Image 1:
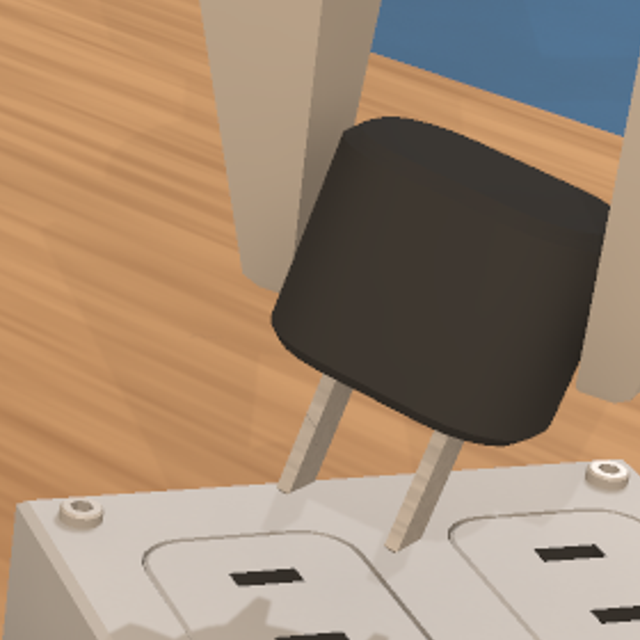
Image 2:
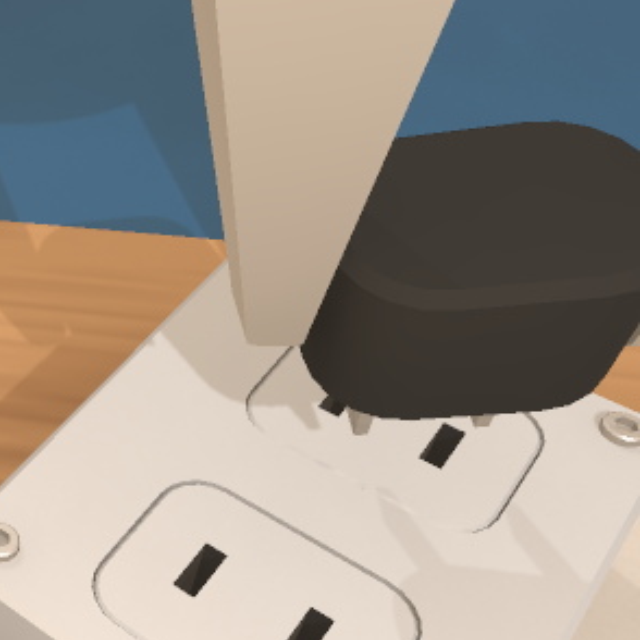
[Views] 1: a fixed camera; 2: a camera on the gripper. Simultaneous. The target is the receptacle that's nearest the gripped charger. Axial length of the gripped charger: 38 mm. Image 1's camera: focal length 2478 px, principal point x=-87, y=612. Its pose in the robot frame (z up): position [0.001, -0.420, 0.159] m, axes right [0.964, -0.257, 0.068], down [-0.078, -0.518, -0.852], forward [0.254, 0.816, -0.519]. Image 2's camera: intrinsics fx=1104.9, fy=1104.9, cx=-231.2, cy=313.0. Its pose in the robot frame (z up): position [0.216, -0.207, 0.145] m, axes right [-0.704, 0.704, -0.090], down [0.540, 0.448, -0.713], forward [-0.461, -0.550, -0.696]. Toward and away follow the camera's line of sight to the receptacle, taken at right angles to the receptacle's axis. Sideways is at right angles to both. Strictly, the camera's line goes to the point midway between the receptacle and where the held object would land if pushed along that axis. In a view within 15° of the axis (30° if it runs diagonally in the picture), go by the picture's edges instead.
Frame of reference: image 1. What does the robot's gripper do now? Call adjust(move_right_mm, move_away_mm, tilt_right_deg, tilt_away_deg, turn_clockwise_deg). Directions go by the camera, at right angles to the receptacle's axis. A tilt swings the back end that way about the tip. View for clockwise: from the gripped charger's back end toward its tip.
adjust(-4.1, -4.8, -12, -6, 40)

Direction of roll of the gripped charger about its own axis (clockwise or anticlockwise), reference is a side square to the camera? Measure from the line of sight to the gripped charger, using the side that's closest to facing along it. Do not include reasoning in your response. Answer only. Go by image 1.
clockwise
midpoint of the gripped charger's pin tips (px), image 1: x=347, y=516
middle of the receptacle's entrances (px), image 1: x=289, y=608
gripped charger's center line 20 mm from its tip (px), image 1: x=422, y=340
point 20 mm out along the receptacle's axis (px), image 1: x=319, y=434
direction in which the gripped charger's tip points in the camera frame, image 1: [-0.29, 0.85, 0.45]
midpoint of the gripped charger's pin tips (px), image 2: x=412, y=409
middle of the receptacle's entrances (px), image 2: x=390, y=419
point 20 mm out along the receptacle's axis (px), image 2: x=443, y=307
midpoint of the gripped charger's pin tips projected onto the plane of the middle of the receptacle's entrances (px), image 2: x=389, y=457
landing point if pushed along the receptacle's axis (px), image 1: x=333, y=592
